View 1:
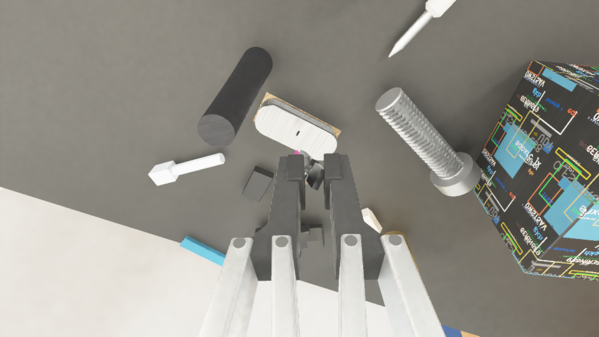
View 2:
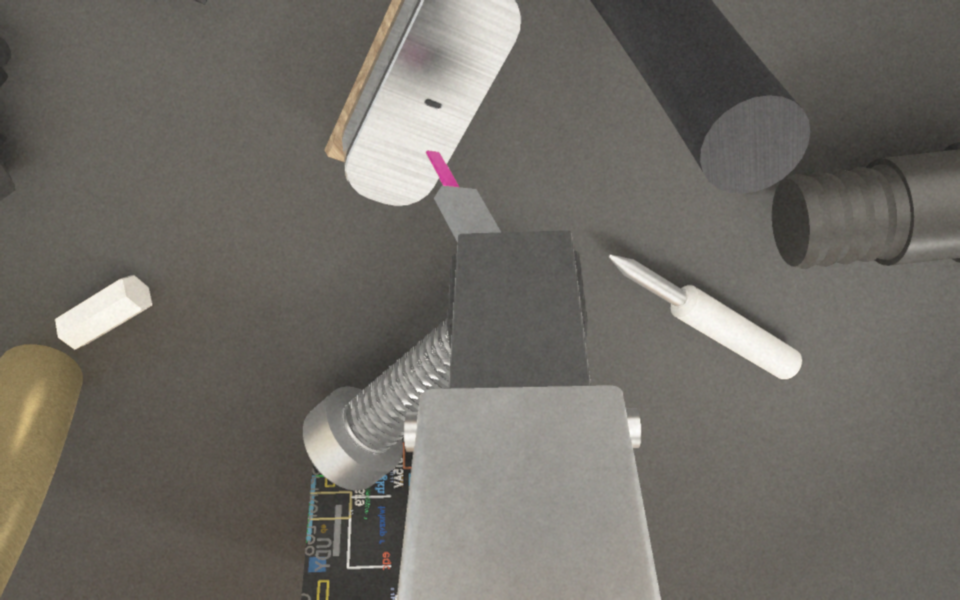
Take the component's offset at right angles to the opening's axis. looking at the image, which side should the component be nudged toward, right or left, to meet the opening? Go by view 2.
right
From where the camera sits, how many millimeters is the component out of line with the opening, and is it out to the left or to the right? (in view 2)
3 mm, to the left
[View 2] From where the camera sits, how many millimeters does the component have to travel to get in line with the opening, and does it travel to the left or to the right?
3 mm, to the right
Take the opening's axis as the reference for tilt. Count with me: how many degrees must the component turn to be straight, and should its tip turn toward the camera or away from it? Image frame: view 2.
17 degrees, away from the camera.
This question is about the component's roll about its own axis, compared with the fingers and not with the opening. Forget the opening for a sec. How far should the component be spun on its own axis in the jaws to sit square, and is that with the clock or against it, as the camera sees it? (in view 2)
29 degrees against the clock
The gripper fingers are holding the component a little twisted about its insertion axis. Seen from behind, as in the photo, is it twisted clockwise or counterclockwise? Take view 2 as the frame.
Clockwise
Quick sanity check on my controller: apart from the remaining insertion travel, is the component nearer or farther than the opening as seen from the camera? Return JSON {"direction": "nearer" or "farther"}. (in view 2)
{"direction": "nearer"}
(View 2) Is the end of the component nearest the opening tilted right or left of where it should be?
left
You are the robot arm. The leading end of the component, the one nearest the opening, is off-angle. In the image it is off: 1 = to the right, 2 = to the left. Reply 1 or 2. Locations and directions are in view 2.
2
